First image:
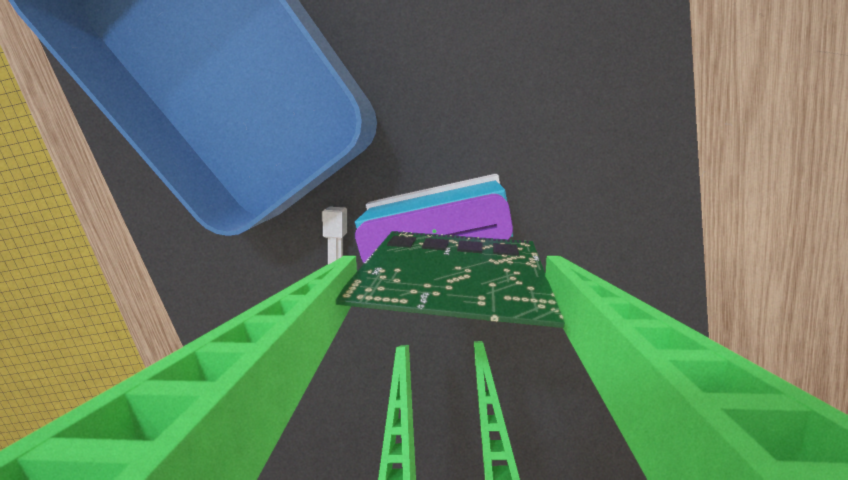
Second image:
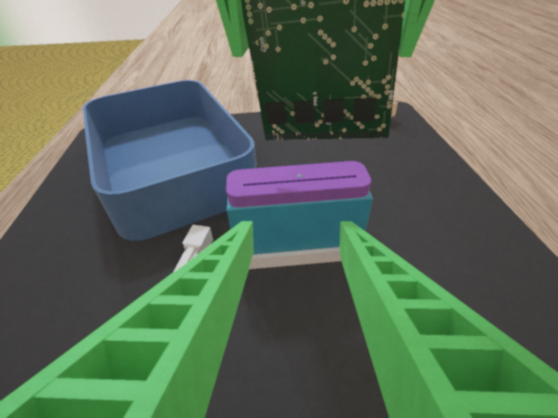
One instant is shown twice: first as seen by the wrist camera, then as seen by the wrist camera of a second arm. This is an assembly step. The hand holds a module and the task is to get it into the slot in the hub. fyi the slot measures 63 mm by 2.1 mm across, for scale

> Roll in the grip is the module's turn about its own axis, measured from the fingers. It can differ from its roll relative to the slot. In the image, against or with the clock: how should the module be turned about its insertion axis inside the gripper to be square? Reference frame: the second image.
against the clock
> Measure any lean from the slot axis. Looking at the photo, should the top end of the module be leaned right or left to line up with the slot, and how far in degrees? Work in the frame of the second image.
Right, 6°
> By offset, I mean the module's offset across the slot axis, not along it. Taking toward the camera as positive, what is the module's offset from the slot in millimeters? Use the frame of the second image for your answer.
-6.6 mm
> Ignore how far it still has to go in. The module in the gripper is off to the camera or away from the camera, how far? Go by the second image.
Away from the camera, 6.6 mm.
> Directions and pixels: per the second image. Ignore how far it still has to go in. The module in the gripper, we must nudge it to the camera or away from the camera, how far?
To the camera, 6.6 mm.
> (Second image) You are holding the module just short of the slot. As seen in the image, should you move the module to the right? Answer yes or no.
No
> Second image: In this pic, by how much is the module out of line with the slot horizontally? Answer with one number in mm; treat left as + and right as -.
-11.8 mm
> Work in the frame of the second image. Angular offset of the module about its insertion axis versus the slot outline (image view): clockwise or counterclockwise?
clockwise
